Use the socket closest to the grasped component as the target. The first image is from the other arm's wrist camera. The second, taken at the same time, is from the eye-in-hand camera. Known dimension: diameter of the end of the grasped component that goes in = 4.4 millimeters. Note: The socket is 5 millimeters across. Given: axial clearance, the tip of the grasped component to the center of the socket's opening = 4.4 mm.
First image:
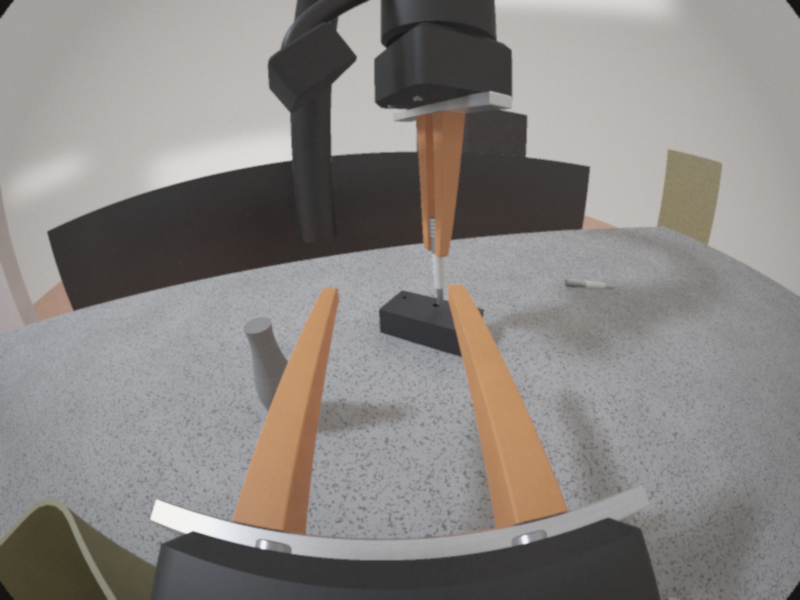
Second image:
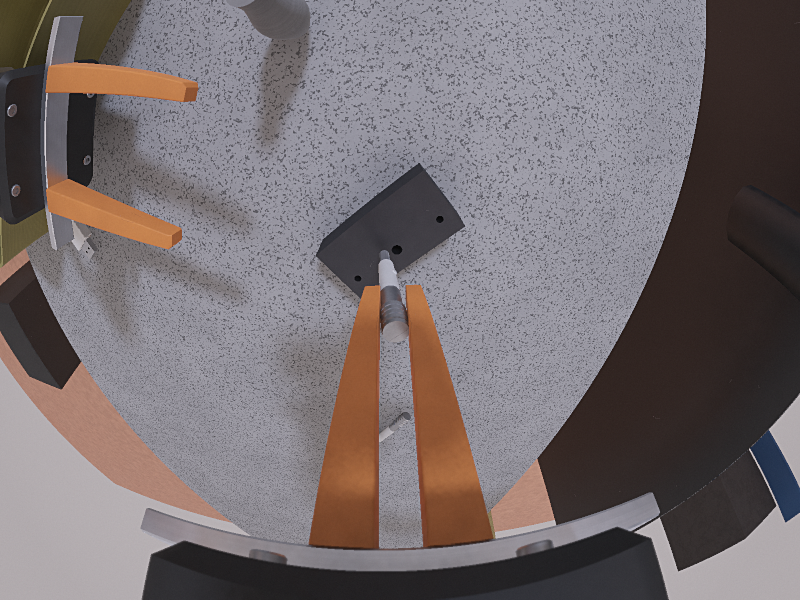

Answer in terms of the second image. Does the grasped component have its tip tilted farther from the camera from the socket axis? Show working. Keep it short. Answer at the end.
If it were straight, the grasped component would be seen about 27° from end-on
It's seen about 24° from end-on
Its back end leans 27 - 24 = 3° closer to the camera, so its tip points farther from the camera
=> yes

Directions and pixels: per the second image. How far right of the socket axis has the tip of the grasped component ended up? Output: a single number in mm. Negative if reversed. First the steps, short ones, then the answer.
Tip at [384, 254], socket at [396, 249]
Gap along the axis ≈ 4.4 mm
Pushed straight in, it lands at [384, 250]
Its miss has a component of 12.7 px left
Scale that way ≈ 2.11 px/mm
Offset = 12.7 / 2.11 = 6.0 mm
=> -6.0

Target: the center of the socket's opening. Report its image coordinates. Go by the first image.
[435, 305]

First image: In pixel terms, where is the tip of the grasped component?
[440, 303]

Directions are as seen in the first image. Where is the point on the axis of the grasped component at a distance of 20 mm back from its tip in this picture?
[439, 275]

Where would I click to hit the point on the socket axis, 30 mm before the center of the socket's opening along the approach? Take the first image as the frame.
[437, 265]

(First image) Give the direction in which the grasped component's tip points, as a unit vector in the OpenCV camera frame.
[0.10, 0.90, 0.43]

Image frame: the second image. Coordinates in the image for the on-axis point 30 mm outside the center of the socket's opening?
[398, 283]

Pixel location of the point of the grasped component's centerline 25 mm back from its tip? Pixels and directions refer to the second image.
[388, 280]

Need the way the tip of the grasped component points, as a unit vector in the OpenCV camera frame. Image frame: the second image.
[-0.11, -0.53, 0.84]

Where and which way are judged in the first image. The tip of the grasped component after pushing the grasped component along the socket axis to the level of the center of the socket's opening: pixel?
[440, 309]

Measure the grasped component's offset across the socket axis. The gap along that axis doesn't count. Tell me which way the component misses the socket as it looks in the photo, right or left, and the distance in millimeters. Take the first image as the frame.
Right, 3.0 millimeters

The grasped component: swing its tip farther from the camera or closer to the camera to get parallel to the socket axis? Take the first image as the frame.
farther

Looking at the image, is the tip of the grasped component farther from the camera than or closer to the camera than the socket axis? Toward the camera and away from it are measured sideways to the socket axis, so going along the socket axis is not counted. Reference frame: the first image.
closer

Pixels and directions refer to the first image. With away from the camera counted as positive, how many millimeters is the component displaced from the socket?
-5.2 mm
